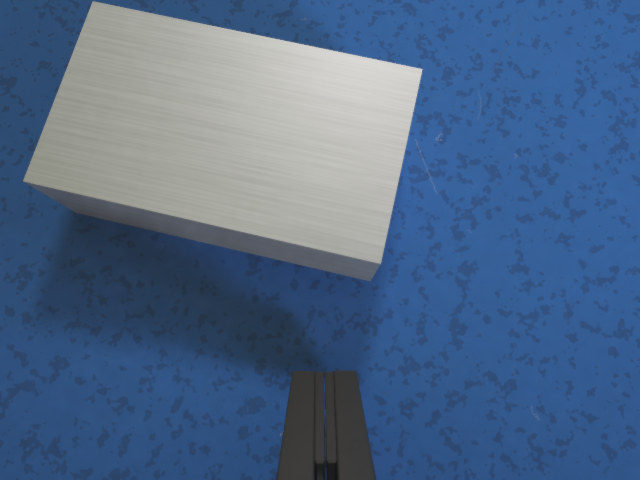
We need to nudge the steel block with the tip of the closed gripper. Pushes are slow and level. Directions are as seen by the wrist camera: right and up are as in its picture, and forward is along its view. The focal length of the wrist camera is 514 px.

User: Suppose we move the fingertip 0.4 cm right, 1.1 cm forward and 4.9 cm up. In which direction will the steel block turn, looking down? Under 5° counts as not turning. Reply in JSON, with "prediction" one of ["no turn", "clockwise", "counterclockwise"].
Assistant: {"prediction": "counterclockwise"}

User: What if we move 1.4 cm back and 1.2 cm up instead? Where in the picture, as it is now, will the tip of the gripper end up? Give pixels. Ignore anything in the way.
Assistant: [325, 352]
